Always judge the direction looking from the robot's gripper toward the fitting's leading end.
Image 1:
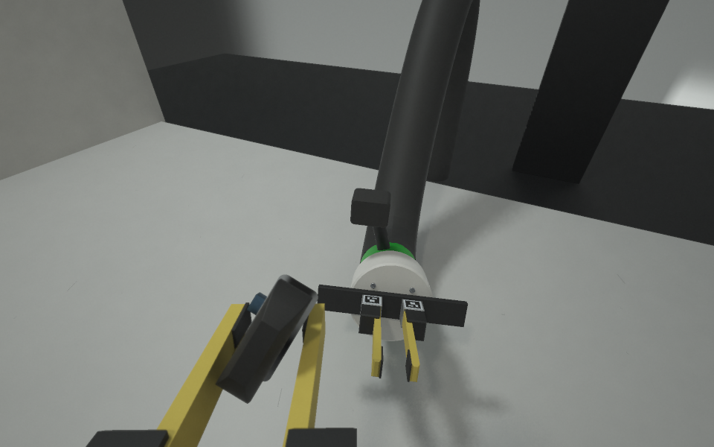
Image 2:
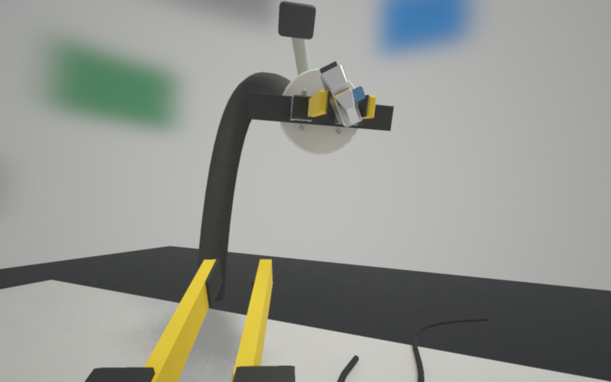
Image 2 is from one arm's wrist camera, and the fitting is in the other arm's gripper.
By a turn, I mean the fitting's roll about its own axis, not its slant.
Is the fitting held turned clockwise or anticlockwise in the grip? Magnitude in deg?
Clockwise, 31°
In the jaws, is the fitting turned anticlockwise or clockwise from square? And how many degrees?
Clockwise, 31°
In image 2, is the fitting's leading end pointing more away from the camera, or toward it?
Toward
